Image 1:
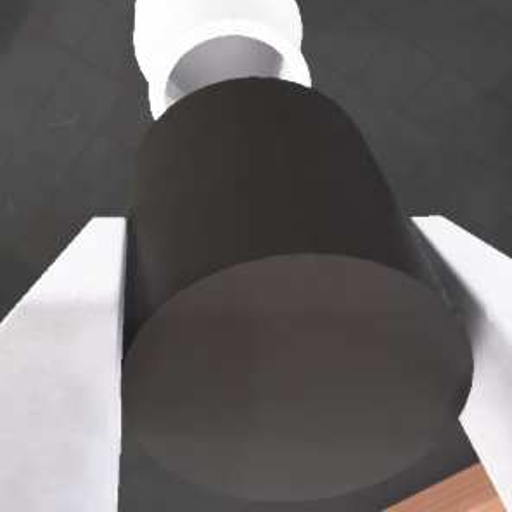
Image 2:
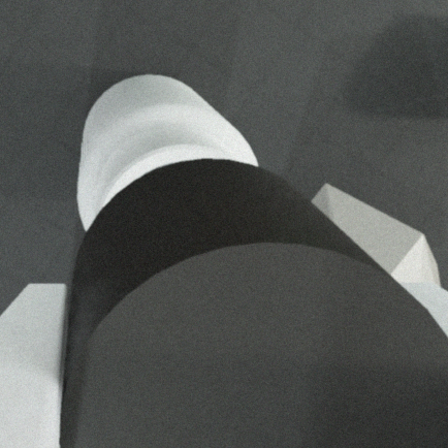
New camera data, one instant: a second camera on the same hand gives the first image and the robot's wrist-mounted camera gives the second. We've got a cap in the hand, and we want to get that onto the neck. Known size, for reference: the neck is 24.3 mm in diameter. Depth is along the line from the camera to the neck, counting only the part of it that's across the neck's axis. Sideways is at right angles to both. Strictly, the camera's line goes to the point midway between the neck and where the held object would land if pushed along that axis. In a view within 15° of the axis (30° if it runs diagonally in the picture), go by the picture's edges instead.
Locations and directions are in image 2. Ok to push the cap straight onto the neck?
Yes. It's lined up and straight, so push it straight on.
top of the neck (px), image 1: [230, 96]
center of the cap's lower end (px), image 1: [248, 183]
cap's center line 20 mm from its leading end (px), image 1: [274, 299]
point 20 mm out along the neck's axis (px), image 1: [245, 168]
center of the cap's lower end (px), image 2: [206, 289]
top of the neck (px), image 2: [184, 233]
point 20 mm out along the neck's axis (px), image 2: [203, 283]
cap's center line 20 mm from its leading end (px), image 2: [238, 372]
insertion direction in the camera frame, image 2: [0.02, -0.18, 0.98]
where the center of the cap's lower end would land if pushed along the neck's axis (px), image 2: [184, 231]
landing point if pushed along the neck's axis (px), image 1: [230, 98]
